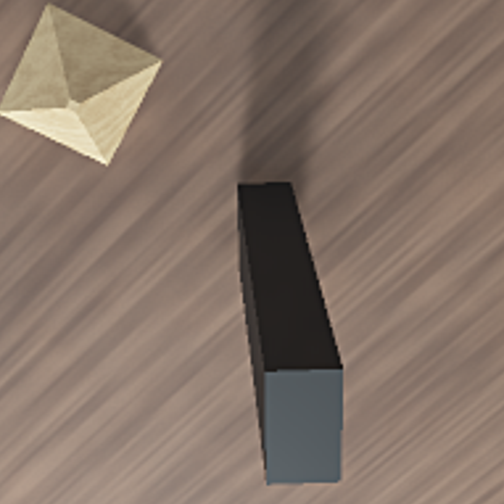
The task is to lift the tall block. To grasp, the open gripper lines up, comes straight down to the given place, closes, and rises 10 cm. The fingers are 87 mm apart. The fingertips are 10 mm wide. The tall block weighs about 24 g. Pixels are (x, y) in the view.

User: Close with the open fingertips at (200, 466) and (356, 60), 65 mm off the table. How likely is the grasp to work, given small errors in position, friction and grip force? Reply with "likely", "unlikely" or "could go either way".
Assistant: unlikely
